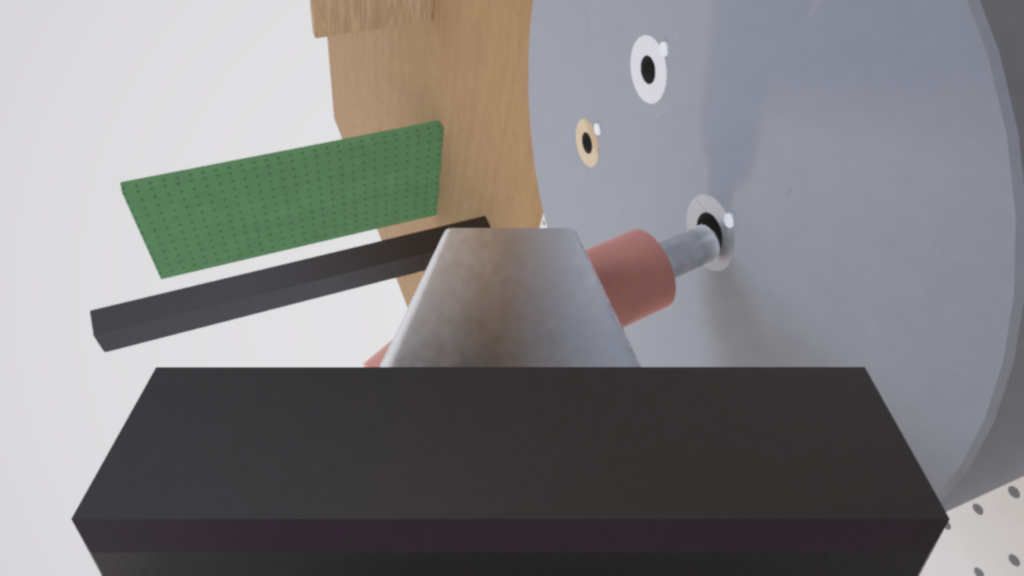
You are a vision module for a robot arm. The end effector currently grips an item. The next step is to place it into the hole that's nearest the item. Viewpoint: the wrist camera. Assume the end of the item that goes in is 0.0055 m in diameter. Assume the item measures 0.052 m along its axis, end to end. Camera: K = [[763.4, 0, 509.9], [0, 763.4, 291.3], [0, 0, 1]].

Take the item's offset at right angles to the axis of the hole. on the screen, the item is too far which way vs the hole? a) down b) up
a
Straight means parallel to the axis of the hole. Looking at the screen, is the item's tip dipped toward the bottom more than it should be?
No
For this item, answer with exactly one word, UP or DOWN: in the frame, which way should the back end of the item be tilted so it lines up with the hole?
UP
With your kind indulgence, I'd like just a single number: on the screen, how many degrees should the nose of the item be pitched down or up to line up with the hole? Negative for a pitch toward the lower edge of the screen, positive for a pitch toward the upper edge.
-8°
